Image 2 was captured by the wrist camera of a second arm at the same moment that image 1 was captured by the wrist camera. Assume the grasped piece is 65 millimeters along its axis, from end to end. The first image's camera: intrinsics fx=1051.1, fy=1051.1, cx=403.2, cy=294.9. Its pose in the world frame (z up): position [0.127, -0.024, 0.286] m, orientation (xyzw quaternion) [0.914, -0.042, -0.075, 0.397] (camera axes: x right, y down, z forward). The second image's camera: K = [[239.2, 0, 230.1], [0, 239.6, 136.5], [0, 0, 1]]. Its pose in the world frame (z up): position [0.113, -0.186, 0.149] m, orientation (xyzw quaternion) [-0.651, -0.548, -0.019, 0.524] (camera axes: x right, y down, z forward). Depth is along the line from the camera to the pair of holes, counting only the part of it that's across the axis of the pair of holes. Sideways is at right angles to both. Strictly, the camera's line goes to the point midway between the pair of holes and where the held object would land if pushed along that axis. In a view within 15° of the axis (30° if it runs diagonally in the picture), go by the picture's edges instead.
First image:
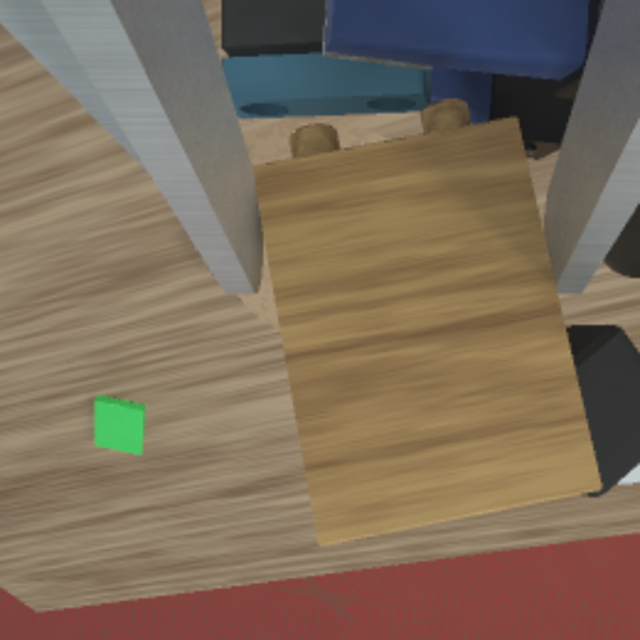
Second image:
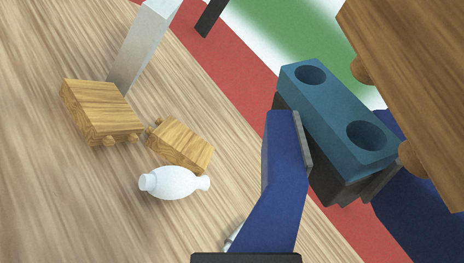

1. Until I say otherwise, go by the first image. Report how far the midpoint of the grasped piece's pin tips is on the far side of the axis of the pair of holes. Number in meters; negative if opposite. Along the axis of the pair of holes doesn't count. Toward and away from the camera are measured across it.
-0.0064

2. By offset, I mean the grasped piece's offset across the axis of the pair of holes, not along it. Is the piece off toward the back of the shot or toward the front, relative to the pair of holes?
Toward the front

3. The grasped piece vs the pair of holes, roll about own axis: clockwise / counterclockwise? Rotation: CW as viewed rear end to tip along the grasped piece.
Clockwise

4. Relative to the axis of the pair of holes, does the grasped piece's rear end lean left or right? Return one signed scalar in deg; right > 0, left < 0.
10

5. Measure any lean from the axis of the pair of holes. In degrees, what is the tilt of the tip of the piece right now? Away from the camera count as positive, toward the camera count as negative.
+8°

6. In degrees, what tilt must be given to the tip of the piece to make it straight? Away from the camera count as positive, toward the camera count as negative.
-8°
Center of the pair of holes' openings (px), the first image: x=327, y=107
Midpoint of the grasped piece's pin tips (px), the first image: x=378, y=119
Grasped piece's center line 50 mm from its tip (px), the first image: x=438, y=420
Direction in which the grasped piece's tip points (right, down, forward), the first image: [-0.19, -0.96, 0.19]
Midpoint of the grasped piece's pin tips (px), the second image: x=387, y=113
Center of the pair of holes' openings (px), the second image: x=335, y=101
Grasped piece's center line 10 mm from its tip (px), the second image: x=429, y=81
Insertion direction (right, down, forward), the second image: [-0.03, 0.61, 0.79]
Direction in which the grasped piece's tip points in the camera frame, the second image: [-0.19, 0.47, 0.86]
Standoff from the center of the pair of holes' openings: 0.0036 m
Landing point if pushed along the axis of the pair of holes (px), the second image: x=378, y=124
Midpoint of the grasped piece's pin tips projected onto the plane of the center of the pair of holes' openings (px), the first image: x=377, y=97
